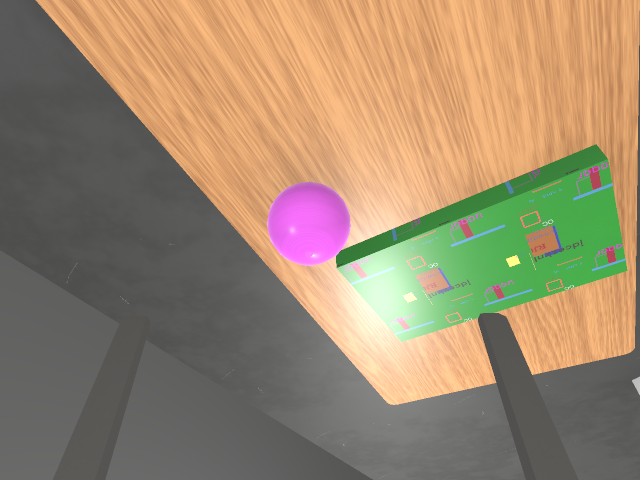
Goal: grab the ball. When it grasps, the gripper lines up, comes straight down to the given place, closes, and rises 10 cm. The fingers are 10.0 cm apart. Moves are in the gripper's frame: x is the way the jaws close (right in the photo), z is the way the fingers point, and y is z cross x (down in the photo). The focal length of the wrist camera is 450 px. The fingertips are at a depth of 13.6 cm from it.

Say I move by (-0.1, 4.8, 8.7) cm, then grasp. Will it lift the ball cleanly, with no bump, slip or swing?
Yes.
